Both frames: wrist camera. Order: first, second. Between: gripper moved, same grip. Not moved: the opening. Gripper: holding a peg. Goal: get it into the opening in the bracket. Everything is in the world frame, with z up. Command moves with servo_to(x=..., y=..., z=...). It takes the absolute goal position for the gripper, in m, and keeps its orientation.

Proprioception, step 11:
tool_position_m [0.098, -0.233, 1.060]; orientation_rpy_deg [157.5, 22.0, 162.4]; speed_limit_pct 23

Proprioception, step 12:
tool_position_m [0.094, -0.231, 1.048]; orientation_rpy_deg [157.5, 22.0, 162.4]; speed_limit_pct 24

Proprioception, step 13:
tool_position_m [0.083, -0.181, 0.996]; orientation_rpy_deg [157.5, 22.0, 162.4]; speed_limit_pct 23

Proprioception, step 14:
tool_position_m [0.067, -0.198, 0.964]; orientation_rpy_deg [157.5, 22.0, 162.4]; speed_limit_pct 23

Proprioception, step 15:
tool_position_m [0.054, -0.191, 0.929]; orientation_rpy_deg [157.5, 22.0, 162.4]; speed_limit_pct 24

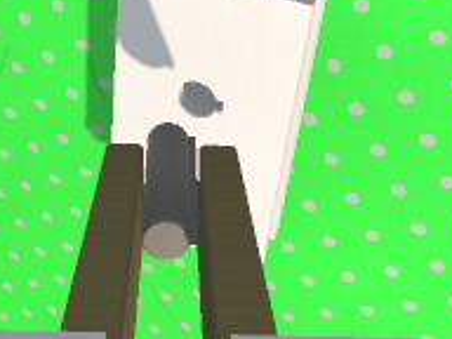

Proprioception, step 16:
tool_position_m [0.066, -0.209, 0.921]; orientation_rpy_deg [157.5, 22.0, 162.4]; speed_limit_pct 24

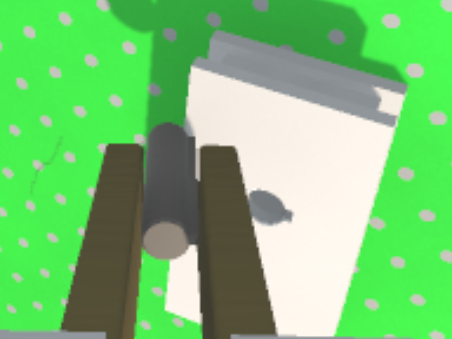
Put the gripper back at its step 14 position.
servo_to(x=0.067, y=-0.198, z=0.964)
